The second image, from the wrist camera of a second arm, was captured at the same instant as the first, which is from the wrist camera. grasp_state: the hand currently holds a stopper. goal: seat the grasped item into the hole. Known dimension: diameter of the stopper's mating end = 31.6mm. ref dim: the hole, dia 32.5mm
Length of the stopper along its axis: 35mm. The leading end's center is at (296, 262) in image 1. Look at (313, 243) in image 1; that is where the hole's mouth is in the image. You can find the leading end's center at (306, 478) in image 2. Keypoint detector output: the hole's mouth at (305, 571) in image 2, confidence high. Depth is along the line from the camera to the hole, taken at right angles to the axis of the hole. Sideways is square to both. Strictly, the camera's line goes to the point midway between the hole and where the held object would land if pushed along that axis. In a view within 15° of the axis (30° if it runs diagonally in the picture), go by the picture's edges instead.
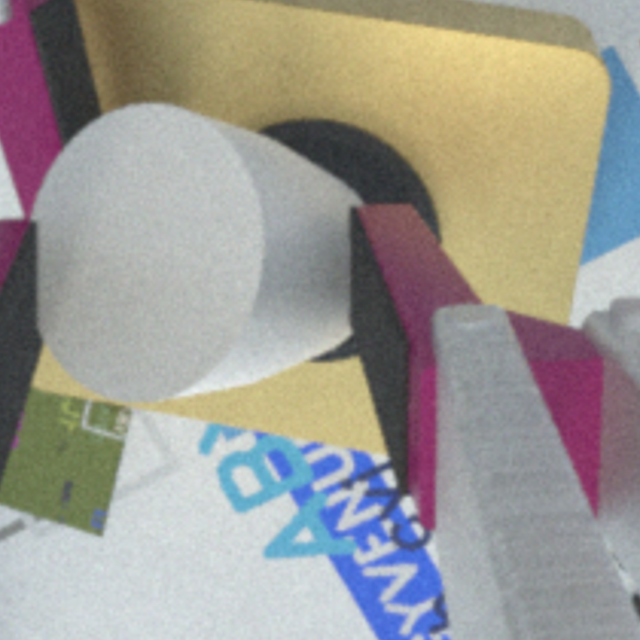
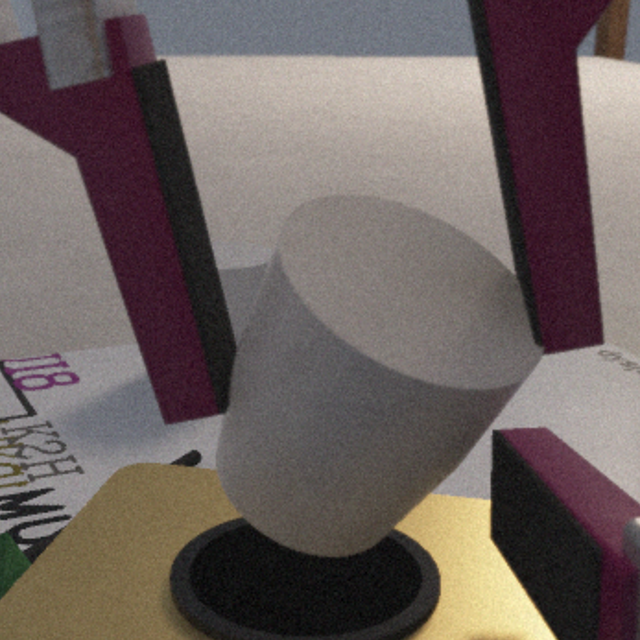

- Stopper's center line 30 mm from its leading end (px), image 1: (163, 252)
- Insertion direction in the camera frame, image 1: [0.14, -0.19, 0.97]
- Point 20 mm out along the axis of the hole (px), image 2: (308, 438)
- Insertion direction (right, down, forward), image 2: [-0.02, 0.95, 0.31]
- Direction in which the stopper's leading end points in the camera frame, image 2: [-0.37, 0.72, 0.59]
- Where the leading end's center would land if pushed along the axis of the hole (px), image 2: (304, 579)
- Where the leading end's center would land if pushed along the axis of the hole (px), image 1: (313, 229)
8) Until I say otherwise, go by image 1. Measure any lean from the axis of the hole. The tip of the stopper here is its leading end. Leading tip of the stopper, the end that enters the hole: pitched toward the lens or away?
Away
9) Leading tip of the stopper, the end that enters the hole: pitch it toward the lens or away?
Toward the lens
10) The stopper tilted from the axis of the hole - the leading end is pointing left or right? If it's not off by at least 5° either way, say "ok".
Right
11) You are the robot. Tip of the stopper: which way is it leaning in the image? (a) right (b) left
a
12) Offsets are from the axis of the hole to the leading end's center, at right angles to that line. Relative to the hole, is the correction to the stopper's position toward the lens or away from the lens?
Away from the lens
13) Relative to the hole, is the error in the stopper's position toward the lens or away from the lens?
Toward the lens
